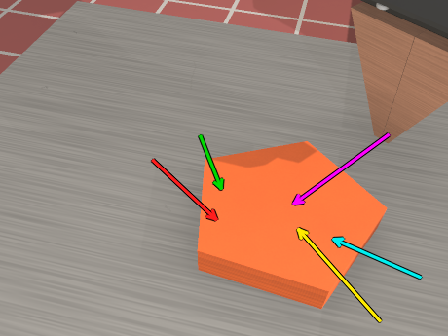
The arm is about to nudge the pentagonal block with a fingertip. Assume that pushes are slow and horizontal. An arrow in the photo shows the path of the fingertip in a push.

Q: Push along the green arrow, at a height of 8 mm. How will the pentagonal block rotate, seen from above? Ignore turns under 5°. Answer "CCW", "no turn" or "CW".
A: CCW

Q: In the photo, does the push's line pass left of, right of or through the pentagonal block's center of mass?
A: Left of it

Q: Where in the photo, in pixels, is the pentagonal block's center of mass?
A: [282, 214]

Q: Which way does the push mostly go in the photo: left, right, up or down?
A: down

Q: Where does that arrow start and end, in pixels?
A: From [200, 136] to [221, 188]
